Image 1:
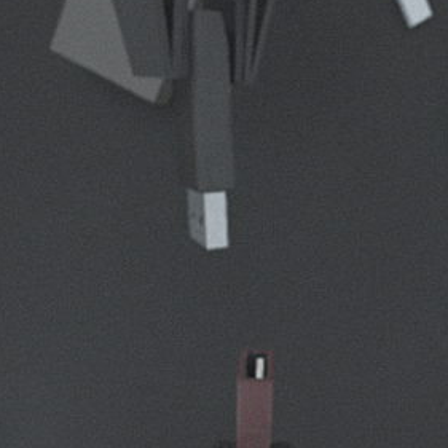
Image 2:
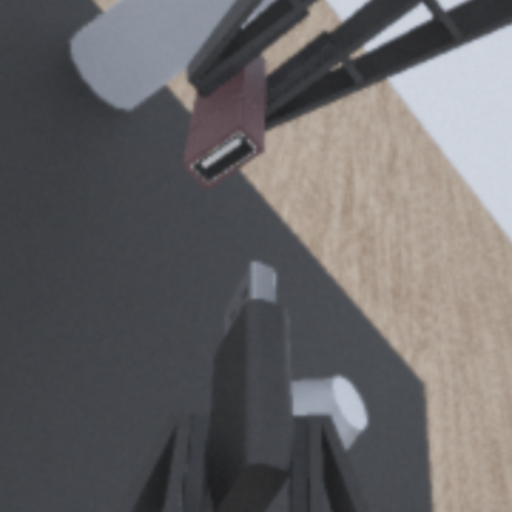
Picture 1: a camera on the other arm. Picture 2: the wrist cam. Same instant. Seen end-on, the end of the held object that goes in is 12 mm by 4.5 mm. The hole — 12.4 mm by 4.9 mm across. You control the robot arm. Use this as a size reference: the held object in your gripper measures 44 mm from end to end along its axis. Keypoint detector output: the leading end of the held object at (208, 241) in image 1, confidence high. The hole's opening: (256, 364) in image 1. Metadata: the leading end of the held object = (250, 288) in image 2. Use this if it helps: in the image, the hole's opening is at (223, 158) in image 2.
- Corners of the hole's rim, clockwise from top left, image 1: (247, 352), (267, 353), (265, 378), (244, 377)
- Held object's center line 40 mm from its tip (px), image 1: (197, 41)
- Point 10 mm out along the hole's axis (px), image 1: (257, 326)
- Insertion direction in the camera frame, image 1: [-0.03, 0.93, 0.36]
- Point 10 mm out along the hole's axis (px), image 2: (221, 184)
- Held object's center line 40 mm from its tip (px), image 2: (250, 470)
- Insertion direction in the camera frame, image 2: [-0.03, -0.49, 0.87]
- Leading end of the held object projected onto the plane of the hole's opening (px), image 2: (253, 198)
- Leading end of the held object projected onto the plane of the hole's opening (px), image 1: (209, 360)
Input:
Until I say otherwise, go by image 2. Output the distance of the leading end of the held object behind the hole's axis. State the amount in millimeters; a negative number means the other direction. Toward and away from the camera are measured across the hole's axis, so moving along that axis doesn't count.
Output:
9.3
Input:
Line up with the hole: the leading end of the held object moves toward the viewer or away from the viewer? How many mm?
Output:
Toward, 9.3 mm
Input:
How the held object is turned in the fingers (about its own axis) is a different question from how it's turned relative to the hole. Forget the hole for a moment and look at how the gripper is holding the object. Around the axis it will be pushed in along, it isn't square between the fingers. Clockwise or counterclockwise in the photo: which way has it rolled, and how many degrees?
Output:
clockwise, 24.3 degrees
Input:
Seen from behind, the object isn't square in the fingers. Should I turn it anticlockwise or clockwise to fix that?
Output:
anticlockwise
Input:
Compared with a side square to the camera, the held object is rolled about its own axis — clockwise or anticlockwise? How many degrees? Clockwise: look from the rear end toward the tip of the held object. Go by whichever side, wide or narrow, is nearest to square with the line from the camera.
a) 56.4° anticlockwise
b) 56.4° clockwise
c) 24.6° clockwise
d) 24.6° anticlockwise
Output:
c
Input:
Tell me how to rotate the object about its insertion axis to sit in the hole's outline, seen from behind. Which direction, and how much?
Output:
Clockwise, 26.6 degrees
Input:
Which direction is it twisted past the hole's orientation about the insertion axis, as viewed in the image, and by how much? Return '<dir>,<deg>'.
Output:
counterclockwise,26.6
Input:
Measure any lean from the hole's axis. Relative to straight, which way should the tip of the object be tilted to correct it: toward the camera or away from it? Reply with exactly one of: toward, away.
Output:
away
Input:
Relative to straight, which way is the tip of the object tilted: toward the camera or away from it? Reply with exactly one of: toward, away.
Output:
toward
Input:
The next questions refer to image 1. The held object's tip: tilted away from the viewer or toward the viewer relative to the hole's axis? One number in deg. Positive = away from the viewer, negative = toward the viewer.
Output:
-0.2
